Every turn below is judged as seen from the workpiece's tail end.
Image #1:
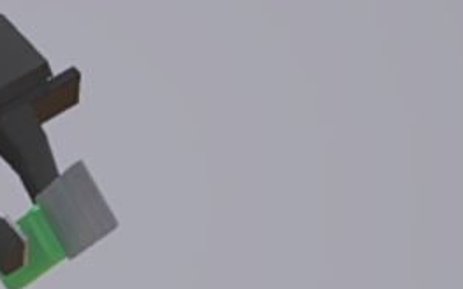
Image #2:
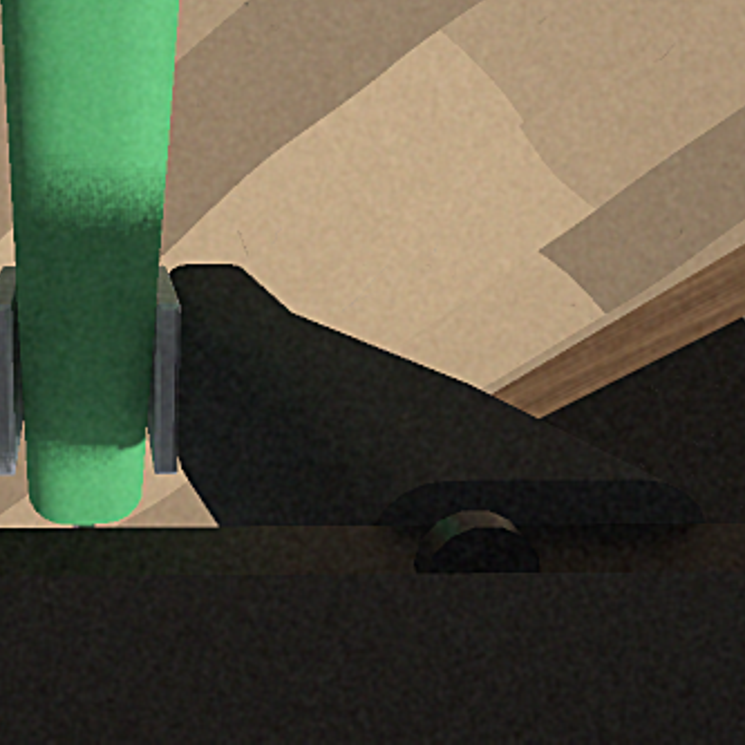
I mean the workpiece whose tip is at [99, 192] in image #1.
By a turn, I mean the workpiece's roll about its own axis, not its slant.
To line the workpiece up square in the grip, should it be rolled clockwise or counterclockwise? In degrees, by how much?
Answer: 3° clockwise
